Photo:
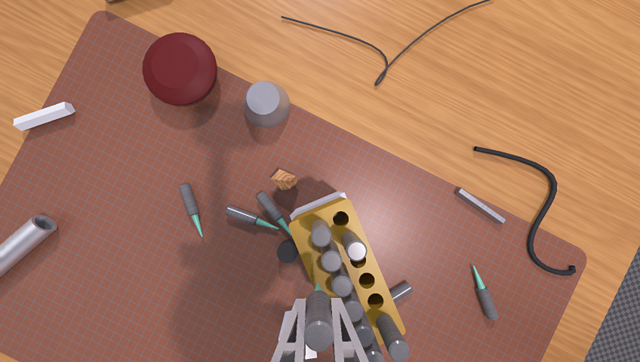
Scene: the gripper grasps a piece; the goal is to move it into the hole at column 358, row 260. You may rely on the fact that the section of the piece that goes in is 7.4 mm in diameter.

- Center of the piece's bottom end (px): (318, 284)
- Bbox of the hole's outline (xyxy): [350, 252, 366, 268]
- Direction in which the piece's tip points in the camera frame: [-0.01, 0.02, 1.00]
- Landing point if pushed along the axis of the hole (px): (318, 273)

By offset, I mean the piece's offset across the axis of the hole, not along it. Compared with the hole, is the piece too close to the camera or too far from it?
Too far

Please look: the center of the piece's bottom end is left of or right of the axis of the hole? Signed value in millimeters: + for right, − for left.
-28.7

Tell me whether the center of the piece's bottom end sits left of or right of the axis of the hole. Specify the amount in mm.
28.7 mm left
